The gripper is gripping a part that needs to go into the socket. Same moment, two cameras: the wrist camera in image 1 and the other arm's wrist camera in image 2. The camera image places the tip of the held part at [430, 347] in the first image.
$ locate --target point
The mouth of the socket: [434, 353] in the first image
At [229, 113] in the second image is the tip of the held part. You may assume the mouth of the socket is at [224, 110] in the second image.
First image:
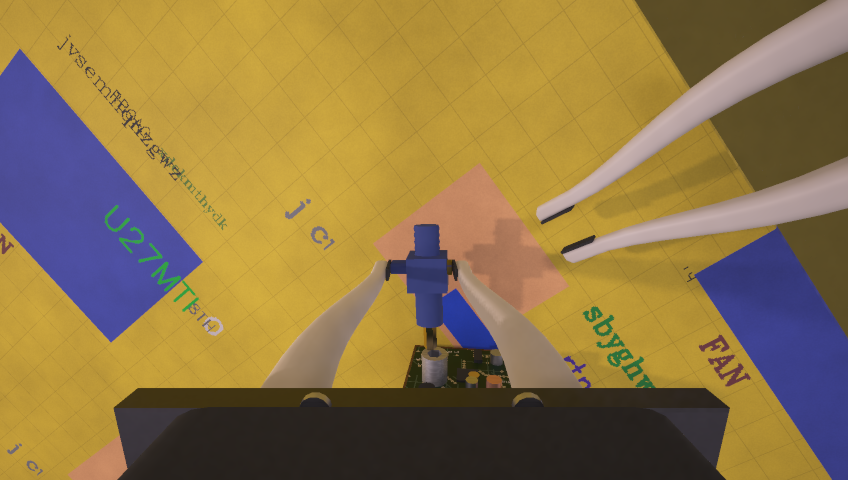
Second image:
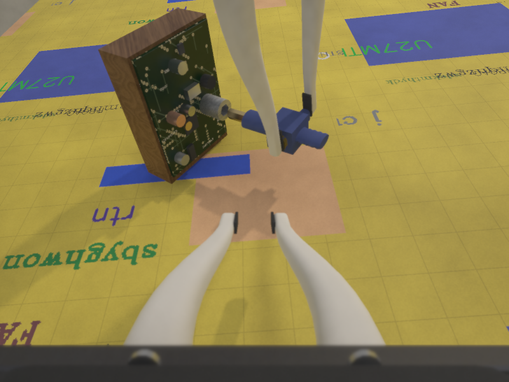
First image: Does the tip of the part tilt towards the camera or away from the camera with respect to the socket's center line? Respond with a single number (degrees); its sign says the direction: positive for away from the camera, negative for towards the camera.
1
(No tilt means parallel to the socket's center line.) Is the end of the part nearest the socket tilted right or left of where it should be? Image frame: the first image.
right
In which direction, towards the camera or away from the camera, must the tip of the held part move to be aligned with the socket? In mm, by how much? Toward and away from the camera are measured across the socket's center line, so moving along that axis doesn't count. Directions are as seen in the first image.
Towards, 3 mm
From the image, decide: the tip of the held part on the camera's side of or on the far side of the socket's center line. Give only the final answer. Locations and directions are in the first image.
Far side
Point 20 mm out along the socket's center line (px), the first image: [434, 315]
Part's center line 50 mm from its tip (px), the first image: [427, 250]
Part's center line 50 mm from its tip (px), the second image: [304, 135]
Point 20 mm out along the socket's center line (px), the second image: [252, 119]
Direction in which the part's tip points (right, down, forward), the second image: [-0.83, -0.34, 0.45]
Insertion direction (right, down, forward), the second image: [-0.81, -0.37, 0.45]
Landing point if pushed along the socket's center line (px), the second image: [227, 112]
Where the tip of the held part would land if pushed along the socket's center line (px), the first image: [430, 349]
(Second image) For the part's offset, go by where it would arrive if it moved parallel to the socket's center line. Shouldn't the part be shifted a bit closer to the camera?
Yes
